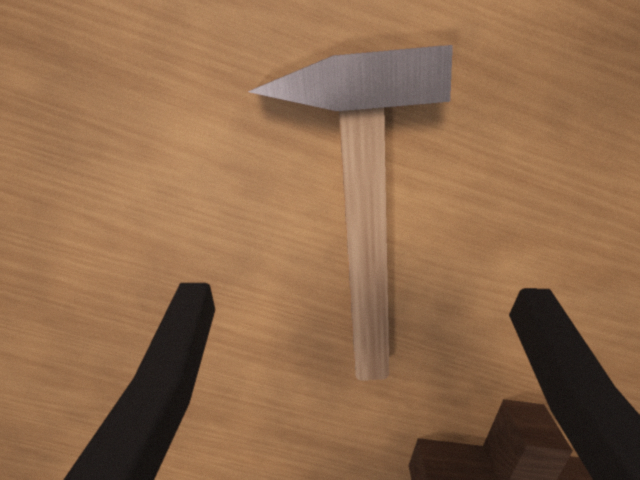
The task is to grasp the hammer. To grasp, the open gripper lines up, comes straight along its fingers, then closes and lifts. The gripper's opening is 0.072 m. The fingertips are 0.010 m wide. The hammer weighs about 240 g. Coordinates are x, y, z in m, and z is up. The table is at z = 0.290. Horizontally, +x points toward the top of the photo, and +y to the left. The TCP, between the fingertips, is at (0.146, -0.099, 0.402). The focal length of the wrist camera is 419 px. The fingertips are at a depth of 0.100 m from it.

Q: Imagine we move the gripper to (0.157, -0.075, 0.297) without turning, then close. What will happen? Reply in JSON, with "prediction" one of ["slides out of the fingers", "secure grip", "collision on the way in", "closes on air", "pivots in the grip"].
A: {"prediction": "collision on the way in"}
